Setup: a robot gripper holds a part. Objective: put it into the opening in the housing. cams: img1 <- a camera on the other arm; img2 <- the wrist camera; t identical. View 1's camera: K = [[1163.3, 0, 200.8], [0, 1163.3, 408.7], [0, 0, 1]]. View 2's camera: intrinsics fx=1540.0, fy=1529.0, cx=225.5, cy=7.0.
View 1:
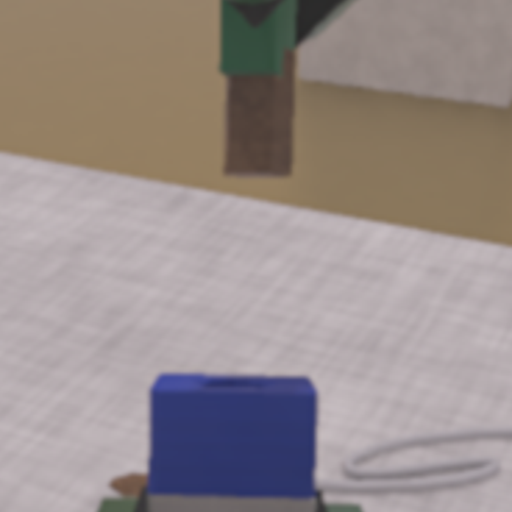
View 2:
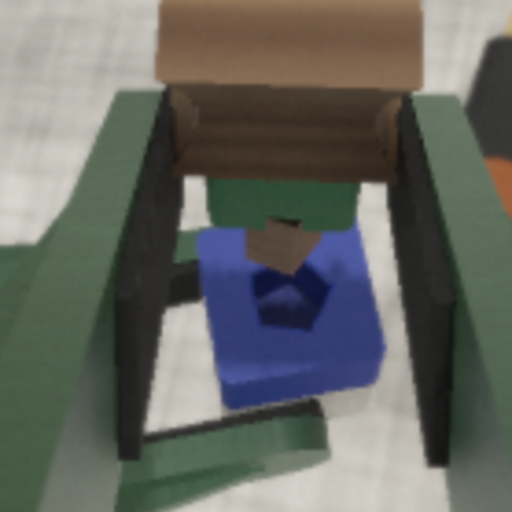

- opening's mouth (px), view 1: (234, 382)
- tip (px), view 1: (255, 176)
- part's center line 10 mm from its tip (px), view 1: (257, 80)
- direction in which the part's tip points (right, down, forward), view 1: [-0.02, 0.99, 0.13]
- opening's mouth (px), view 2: (289, 292)
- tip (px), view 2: (280, 238)
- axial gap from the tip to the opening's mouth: 22.6 mm
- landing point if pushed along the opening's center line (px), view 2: (276, 310)
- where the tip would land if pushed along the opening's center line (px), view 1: (250, 384)
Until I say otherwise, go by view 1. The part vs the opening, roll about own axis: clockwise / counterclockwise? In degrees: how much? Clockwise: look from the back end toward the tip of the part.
clockwise, 12°
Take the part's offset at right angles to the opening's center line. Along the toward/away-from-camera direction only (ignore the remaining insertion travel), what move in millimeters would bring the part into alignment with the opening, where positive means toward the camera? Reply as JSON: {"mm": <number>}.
{"mm": -1.8}
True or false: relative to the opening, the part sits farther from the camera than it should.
False
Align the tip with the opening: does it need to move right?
no
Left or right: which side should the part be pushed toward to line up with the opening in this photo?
left
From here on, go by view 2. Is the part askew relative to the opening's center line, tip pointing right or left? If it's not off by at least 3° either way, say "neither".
neither
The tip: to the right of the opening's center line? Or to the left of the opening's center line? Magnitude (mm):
left, 1.3 mm
